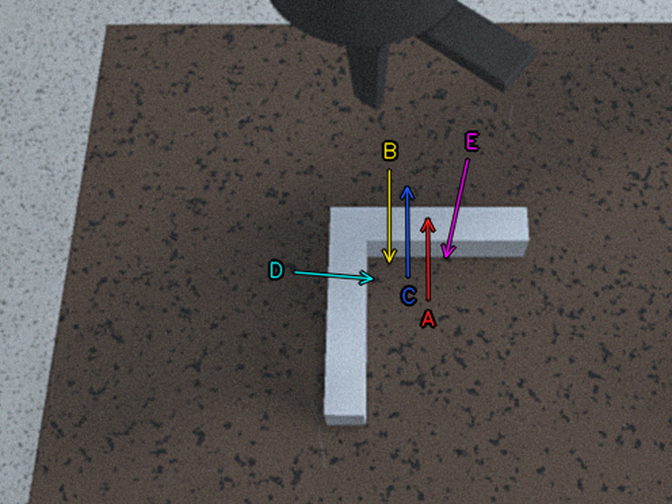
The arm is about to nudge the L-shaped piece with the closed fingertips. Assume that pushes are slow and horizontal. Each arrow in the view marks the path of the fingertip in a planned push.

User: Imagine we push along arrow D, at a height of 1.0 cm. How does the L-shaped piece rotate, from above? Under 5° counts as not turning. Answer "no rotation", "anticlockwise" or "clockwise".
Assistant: no rotation
